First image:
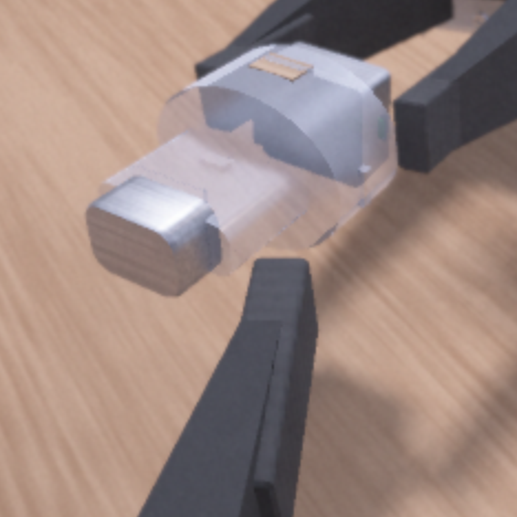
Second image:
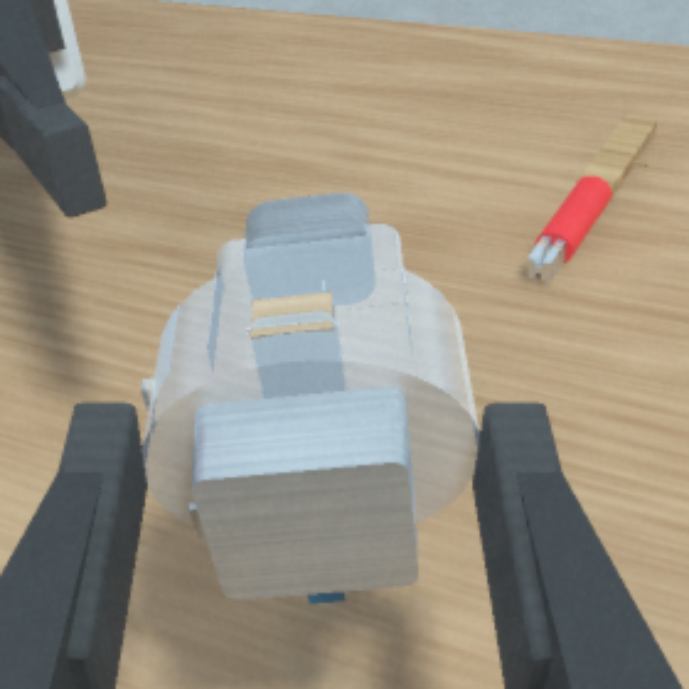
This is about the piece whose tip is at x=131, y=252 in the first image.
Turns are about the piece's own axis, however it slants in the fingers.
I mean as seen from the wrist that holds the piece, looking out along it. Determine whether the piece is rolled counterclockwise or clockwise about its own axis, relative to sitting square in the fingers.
counterclockwise
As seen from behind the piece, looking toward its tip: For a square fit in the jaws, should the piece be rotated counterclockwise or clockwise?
clockwise
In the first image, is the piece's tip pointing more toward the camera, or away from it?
toward
